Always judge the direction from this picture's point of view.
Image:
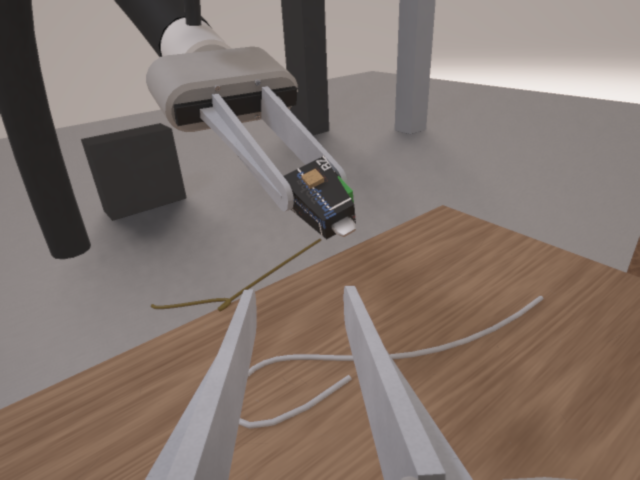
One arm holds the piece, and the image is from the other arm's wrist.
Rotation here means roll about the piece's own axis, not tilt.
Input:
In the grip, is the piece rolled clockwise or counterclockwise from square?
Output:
Counterclockwise

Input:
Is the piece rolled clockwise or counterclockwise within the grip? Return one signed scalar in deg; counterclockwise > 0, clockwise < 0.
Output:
16
